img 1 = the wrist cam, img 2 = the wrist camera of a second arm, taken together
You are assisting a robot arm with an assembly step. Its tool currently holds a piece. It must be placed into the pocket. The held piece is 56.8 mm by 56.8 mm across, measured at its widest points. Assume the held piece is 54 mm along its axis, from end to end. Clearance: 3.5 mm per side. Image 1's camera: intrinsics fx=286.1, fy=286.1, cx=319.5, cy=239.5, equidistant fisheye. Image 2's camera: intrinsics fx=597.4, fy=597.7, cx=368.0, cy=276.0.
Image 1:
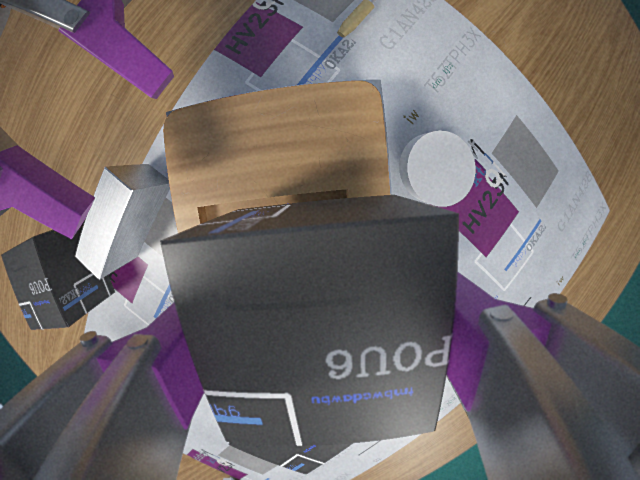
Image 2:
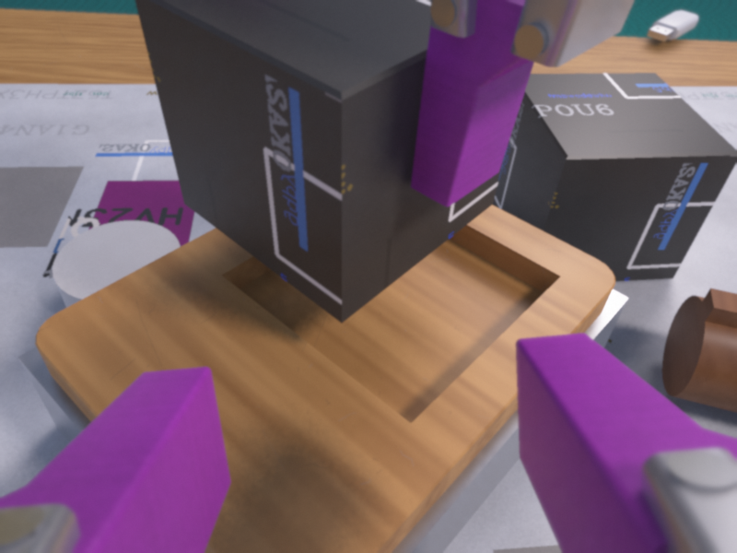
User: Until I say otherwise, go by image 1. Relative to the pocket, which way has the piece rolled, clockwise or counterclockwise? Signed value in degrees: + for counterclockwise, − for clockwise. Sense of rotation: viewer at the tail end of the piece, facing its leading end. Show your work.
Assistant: Across its leading end, its midline runs from (251,281) to (394,269)
Matched to the pocket, that would run from (251,281) to (394,269)
So it's rolled about 0°
=> 0
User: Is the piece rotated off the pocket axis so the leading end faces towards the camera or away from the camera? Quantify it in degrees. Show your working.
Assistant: If it were straight, the piece would be seen about 22° from end-on
It's seen about 20° from end-on
Its tail end leans 22 - 20 = 2° towards the camera, so its leading end points away from the camera
=> away, 2 deg
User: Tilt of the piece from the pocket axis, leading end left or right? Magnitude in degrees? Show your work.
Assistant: Leading end at (322,276)
50 mm back along its center line: (318,354)
If it were straight, that would be at (324,361)
The difference has a component of 7.5 px left
At about 4.58 px/mm, that's 7.5 / 4.58 = 1.6 mm
Its tail end leans asin(1.6 / 50) = 2° that way, so its leading end points right
=> right, 2 deg
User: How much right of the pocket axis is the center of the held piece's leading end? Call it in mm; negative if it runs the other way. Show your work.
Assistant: Leading end at (322,276), pocket at (279,271)
Gap along the axis ≈ 13.6 mm
Pushed straight in, it lands at (322,264)
Its miss has a component of 40.8 px right
Scale that way ≈ 2.36 px/mm
Offset = 40.8 / 2.36 = 17.3 mm
=> 17.3
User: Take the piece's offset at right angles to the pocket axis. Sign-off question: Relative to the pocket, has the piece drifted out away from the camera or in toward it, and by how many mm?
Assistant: In toward the camera, 6.9 mm
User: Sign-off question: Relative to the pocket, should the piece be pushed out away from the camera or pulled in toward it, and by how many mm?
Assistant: Out away from the camera, 6.9 mm
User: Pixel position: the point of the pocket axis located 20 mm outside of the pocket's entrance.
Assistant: (272,291)
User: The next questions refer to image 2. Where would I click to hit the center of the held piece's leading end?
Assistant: (340,206)
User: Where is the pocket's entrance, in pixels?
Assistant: (394,275)
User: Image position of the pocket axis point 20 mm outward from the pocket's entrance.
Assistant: (400,215)
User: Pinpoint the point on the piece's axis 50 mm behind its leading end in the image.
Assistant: (340,12)
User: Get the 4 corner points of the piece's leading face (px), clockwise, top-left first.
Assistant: (189,206), (339,125), (488,206), (341,321)
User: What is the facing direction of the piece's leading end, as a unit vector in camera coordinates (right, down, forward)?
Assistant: [-0.03, 0.69, 0.72]
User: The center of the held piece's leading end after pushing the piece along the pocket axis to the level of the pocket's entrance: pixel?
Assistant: (339,246)
